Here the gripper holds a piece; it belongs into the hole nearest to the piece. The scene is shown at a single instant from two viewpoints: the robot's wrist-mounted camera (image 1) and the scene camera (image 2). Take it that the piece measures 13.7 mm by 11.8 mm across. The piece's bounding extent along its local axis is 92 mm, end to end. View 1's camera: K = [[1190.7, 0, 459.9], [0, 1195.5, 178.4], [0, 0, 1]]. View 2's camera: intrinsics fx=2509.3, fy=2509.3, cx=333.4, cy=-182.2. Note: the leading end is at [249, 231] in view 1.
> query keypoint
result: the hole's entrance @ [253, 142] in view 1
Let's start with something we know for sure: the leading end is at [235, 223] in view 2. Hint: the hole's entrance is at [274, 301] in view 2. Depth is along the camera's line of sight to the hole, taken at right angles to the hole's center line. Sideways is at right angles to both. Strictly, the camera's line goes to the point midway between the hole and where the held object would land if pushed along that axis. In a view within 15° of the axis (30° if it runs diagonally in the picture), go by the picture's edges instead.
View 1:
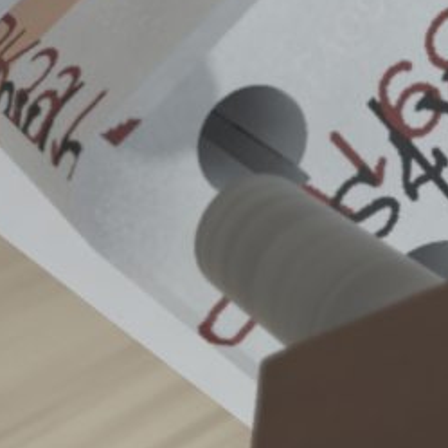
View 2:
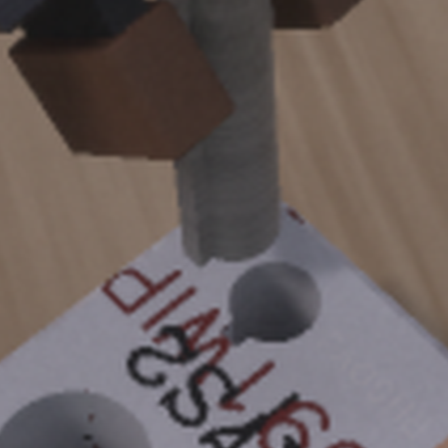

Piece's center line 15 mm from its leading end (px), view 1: [334, 294]
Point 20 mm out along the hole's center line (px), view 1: [351, 209]
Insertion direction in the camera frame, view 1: [-0.56, -0.31, 0.77]
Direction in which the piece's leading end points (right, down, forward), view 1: [-0.60, -0.31, 0.73]
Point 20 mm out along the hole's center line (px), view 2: [271, 215]
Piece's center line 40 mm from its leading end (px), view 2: [222, 47]
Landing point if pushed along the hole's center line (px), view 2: [237, 267]
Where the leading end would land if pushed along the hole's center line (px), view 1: [205, 195]
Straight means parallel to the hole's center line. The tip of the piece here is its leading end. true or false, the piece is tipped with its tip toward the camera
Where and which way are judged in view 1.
true
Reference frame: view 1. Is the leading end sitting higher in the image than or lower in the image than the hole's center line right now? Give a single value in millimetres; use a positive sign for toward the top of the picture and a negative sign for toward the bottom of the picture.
-7.1
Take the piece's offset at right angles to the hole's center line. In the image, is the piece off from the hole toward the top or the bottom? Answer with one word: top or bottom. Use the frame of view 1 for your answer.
bottom
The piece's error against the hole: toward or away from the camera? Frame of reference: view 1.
Toward
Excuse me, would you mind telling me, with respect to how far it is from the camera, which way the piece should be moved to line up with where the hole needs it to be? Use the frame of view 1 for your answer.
Farther from the camera
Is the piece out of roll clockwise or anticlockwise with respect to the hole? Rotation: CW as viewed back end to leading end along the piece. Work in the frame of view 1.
Anticlockwise
